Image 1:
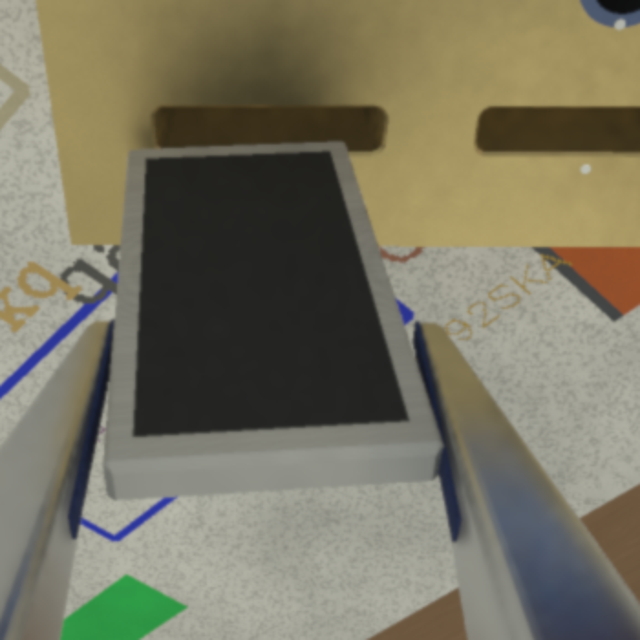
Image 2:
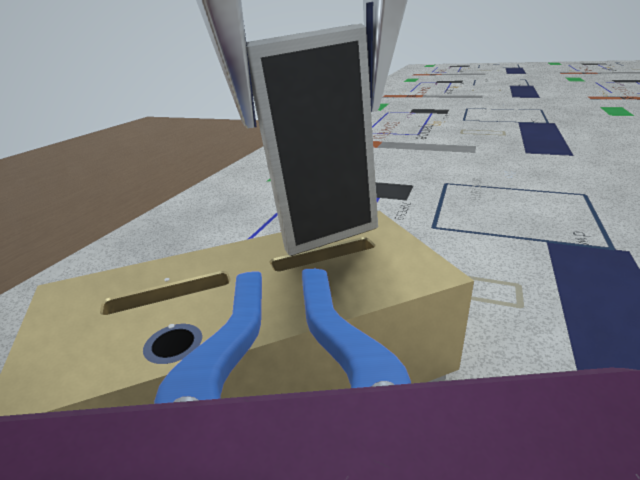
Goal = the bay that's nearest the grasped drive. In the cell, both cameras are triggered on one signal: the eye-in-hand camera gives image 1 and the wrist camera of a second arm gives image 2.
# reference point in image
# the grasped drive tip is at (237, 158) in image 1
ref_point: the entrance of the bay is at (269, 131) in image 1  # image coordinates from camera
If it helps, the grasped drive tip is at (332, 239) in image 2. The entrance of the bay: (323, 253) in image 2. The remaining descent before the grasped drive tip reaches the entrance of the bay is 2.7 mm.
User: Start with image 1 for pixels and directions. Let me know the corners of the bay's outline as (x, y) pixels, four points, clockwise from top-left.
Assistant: (153, 108), (386, 108), (382, 153), (156, 152)

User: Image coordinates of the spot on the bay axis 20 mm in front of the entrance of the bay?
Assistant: (269, 180)

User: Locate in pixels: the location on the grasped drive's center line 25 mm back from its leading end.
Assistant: (245, 226)

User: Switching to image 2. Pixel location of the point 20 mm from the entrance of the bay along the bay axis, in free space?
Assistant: (321, 212)

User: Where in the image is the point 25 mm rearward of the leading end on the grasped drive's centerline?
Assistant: (325, 189)

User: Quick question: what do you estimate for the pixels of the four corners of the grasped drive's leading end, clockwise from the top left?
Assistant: (287, 251), (370, 224), (375, 229), (291, 256)

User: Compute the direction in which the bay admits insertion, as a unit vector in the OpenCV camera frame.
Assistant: [0.05, 0.88, 0.48]

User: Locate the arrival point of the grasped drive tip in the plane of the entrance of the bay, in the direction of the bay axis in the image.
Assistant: (332, 245)

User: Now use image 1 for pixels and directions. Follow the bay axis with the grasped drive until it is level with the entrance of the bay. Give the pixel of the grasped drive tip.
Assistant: (237, 152)

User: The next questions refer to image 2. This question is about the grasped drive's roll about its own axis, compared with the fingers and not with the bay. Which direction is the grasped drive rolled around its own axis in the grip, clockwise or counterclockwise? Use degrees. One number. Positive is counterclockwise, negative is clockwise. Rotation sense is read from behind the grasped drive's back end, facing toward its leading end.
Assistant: 0

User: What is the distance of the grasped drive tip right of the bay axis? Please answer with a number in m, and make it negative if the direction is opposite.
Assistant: 0.004

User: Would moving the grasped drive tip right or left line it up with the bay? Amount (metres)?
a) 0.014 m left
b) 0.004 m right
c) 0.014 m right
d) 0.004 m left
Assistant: d

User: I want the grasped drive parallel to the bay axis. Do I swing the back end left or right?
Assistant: right

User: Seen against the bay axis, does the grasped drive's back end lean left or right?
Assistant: left

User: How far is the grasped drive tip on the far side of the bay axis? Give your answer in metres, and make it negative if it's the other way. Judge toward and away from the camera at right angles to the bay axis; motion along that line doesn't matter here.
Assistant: 0.007

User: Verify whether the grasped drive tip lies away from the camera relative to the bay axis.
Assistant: yes

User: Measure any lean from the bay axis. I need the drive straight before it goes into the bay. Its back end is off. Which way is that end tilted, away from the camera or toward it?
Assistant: Toward the camera.

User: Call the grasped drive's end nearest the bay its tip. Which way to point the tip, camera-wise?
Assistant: Toward the camera.

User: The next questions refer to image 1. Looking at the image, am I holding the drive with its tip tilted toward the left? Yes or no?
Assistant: Yes

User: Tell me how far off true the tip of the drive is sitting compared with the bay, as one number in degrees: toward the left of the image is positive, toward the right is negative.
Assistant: 5°
